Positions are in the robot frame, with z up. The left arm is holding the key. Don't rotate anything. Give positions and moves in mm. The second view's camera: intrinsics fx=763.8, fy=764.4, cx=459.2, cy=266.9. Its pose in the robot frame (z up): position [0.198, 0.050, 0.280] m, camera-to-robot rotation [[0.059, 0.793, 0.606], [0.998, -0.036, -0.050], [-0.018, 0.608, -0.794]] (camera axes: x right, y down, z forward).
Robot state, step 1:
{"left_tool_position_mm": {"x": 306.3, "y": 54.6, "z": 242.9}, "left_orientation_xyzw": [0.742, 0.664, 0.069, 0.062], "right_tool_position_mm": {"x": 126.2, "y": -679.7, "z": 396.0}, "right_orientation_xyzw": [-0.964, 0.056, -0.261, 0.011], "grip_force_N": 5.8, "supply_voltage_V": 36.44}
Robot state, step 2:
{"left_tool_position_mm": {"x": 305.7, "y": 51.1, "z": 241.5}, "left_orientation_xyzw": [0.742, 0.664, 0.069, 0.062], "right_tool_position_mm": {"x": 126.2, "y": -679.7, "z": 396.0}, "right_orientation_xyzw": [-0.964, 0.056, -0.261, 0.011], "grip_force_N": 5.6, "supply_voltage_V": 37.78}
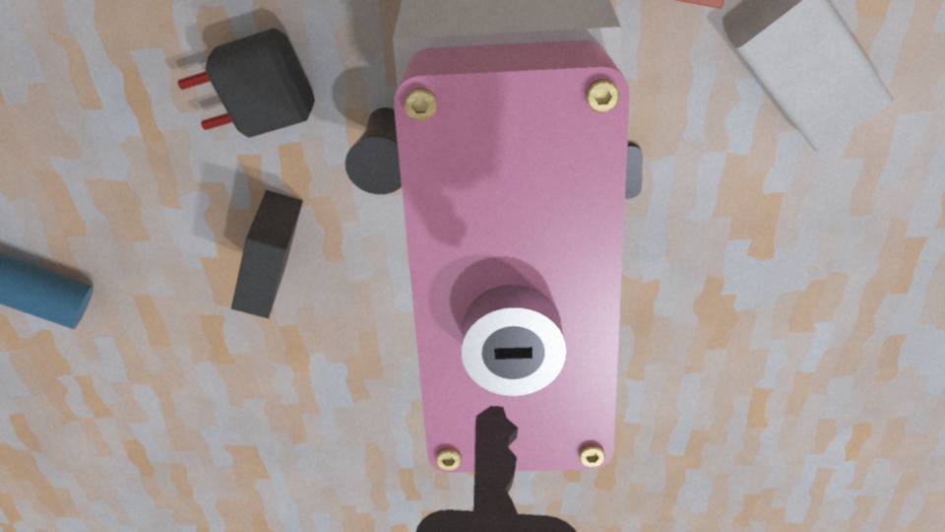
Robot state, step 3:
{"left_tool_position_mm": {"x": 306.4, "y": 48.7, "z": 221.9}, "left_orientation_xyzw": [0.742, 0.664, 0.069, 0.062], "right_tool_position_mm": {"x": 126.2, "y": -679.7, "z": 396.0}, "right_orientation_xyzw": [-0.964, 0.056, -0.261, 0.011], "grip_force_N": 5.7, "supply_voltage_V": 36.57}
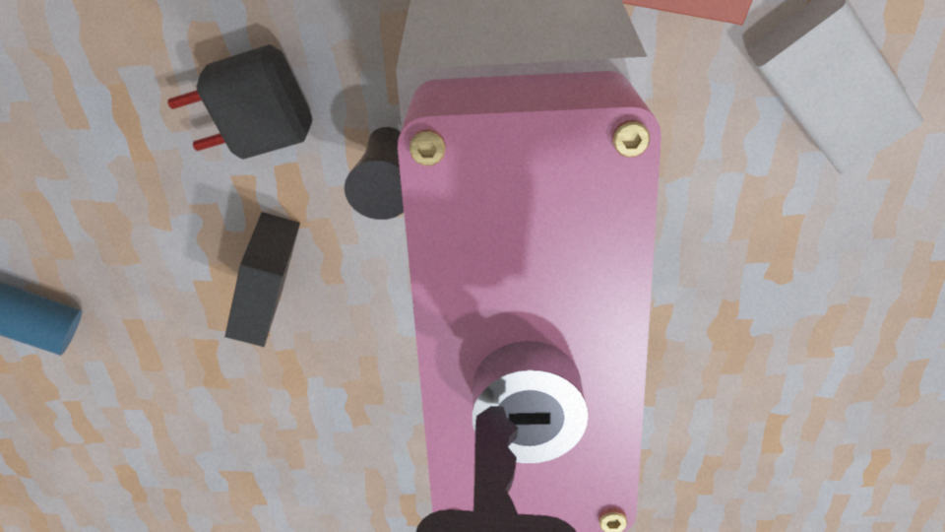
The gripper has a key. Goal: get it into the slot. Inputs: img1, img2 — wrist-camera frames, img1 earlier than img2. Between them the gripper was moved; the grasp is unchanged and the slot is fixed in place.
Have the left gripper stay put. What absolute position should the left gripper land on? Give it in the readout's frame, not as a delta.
{"x": 306.4, "y": 48.7, "z": 221.9}
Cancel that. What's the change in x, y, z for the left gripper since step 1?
{"x": 0.1, "y": -5.9, "z": -21.0}
